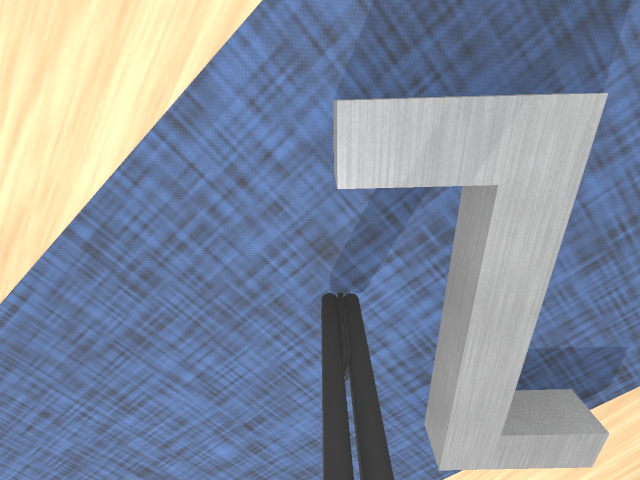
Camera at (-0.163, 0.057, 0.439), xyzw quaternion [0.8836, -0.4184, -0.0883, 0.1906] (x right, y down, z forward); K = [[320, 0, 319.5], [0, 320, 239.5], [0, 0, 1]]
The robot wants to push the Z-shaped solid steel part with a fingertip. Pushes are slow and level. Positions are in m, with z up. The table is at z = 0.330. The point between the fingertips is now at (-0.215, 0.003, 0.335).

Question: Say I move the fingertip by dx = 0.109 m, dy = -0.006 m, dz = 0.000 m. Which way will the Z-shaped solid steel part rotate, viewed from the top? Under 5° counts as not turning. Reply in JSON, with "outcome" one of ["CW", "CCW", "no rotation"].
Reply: {"outcome": "CW"}
